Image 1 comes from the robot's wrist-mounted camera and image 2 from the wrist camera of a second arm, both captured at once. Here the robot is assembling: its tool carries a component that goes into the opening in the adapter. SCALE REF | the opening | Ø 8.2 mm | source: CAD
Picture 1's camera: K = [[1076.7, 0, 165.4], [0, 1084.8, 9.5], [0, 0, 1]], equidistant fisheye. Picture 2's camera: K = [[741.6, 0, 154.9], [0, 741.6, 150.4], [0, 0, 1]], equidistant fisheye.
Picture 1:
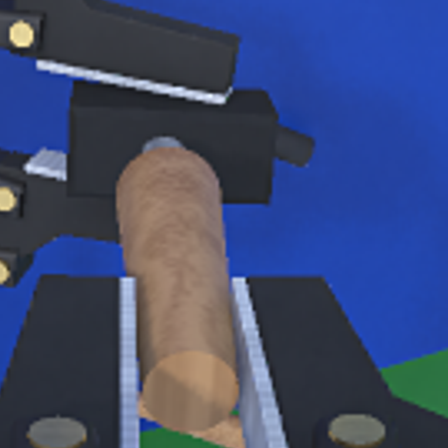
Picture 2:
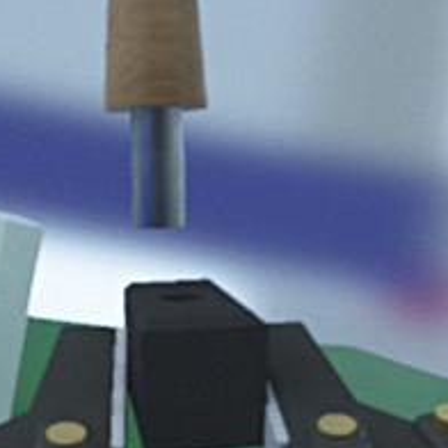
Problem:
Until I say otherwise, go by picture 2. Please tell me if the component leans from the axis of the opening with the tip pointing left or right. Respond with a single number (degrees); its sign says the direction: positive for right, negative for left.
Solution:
0
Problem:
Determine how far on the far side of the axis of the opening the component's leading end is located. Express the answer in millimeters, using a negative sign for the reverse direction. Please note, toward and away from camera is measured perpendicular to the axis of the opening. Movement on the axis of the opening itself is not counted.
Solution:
-1
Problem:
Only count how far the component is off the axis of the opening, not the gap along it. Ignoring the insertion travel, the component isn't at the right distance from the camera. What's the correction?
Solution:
Move it farther from the camera.
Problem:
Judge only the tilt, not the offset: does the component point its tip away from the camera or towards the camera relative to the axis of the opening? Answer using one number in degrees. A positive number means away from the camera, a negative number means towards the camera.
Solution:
0
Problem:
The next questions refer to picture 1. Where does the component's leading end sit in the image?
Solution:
(163, 158)
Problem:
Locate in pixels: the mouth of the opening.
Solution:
(164, 159)
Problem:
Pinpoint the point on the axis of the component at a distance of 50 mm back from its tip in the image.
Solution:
(179, 295)
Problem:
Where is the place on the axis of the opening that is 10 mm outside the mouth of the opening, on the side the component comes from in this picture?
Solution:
(166, 179)
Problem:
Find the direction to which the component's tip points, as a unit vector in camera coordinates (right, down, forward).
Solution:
[-0.04, -0.19, 0.98]
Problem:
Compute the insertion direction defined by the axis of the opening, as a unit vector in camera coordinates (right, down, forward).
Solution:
[-0.04, -0.19, 0.98]
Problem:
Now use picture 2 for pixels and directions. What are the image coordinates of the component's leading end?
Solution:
(159, 226)
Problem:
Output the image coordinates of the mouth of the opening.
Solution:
(185, 296)
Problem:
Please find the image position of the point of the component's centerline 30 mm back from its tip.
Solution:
(153, 23)
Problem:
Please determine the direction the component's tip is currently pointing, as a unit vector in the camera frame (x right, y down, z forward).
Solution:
[0.03, 1.00, -0.03]
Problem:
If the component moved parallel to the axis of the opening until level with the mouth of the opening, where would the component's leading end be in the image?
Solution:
(161, 298)
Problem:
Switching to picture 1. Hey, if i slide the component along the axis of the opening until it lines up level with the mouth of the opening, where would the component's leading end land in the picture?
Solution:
(161, 138)
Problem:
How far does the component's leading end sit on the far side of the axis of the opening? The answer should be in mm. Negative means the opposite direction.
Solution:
-4
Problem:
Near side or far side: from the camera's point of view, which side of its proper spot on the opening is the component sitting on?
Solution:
Near side
